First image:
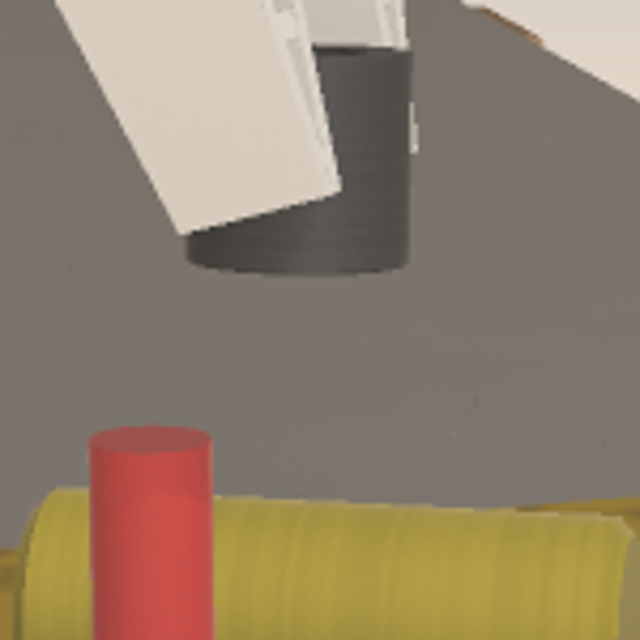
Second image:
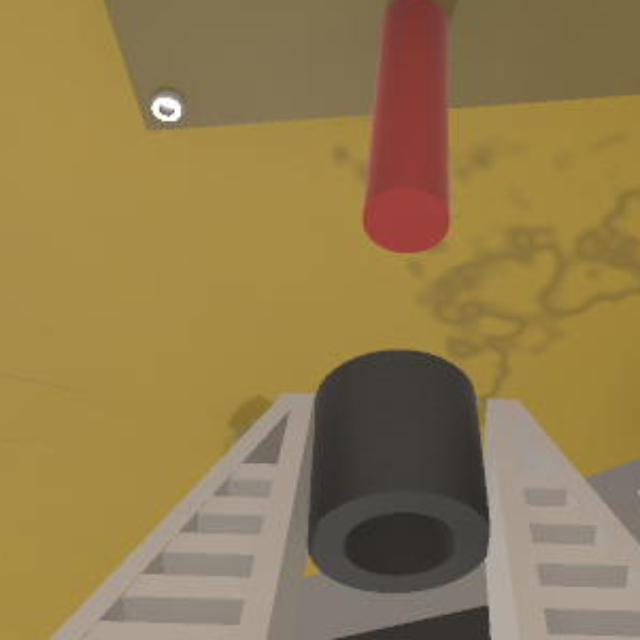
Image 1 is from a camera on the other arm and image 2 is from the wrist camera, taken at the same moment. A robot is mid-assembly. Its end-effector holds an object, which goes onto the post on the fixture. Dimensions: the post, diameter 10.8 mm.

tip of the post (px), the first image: (150, 439)
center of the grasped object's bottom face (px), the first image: (297, 261)
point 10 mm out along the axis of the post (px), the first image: (148, 326)
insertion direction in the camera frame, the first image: [0.02, 0.99, 0.16]
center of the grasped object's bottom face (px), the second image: (395, 401)
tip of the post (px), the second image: (406, 221)
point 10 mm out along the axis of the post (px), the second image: (403, 279)
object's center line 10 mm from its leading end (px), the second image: (397, 476)
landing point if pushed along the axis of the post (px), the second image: (400, 299)
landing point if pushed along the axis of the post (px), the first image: (298, 450)
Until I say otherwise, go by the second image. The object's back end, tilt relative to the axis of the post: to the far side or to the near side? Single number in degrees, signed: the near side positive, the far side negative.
0
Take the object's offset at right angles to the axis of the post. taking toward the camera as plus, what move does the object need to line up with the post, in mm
+13.7 mm
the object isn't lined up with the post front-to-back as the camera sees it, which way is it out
back, away from the camera
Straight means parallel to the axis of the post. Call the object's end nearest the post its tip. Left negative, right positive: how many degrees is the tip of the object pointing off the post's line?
-4°
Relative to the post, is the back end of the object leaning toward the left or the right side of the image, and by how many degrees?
Toward the right side, 4 degrees
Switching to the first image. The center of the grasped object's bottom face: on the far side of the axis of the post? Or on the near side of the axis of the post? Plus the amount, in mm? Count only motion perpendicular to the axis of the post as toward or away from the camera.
4.9 mm to the near side
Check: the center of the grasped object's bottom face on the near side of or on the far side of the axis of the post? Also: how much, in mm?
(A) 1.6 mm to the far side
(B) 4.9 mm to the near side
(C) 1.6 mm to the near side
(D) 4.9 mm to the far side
B
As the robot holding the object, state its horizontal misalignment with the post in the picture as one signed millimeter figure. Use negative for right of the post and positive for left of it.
-12.8 mm
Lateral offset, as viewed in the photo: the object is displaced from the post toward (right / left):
Right
